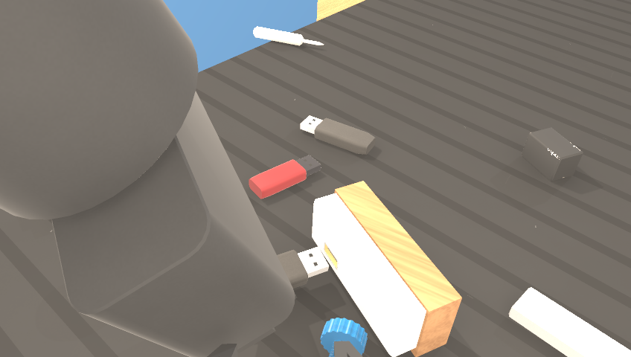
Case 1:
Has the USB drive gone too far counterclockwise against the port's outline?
No
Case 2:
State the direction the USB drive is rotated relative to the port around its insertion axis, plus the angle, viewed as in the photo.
clockwise, 10°
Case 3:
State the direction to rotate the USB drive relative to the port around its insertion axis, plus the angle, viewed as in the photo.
counterclockwise, 10°
